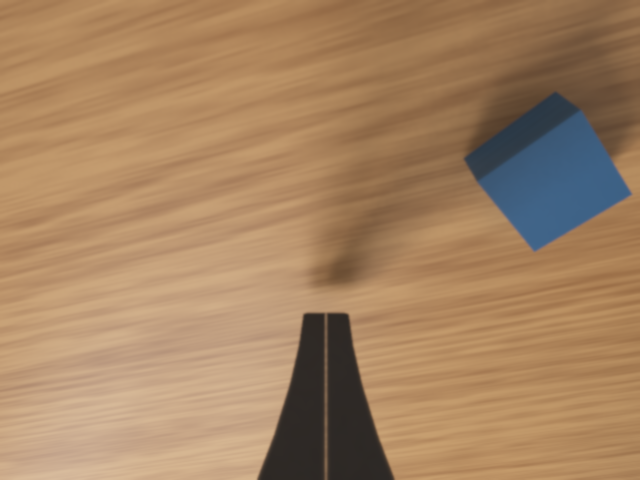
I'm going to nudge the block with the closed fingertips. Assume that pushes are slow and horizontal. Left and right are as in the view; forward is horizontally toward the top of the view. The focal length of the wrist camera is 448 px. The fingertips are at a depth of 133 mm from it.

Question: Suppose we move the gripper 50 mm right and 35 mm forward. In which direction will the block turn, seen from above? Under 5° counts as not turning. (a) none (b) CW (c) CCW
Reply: c

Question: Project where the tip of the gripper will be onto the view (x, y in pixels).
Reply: [525, 218]
